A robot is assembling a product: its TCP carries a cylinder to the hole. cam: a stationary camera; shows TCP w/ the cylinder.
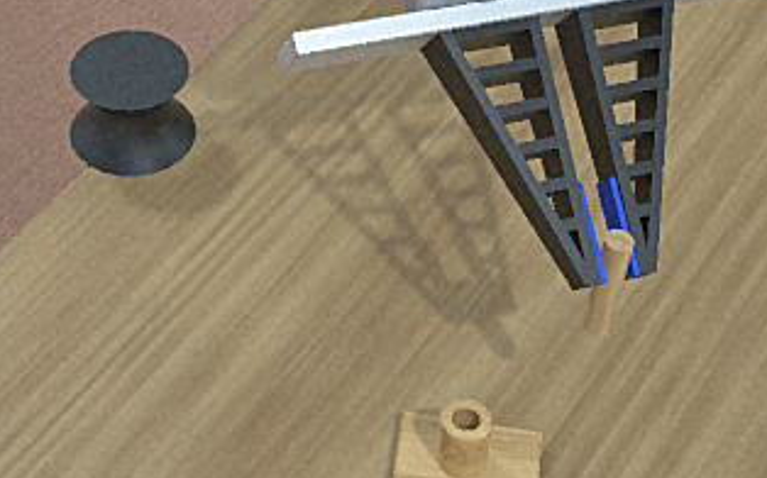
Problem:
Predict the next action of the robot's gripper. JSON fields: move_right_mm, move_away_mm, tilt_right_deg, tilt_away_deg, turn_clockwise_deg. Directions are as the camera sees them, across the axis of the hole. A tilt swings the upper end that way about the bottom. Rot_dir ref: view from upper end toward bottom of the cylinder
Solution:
{"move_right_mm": -28.4, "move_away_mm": -14.6, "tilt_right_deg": -3, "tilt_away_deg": 2, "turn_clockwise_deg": 0}
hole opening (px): (466, 418)
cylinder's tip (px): (596, 325)
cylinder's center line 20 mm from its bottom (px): (610, 274)
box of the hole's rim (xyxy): [452, 407, 480, 429]
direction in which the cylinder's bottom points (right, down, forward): [0.00, 0.73, 0.68]
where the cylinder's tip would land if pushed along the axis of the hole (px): (584, 395)
